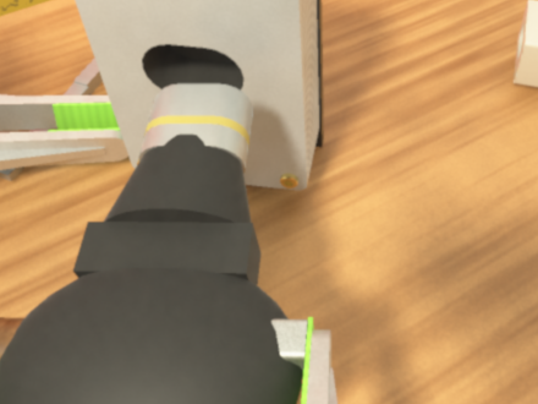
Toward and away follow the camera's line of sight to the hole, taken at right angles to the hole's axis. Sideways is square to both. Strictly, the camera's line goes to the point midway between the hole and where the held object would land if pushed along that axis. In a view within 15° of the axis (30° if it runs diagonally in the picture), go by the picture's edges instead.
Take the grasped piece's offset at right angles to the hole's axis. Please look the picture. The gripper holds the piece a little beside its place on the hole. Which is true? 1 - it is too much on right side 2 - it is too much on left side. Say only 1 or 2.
1
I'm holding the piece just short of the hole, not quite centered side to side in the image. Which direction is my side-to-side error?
Rightward.
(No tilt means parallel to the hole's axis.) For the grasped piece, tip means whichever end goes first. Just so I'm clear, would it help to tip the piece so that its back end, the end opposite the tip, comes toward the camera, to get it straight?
Yes
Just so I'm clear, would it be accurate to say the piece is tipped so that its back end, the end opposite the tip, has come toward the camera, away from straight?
No
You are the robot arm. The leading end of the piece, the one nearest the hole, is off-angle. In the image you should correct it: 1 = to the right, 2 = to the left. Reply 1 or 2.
1
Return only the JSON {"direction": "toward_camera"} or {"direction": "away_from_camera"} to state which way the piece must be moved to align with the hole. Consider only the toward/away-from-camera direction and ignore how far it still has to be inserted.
{"direction": "away_from_camera"}
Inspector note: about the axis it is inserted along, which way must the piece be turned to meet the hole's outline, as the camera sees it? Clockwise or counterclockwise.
clockwise
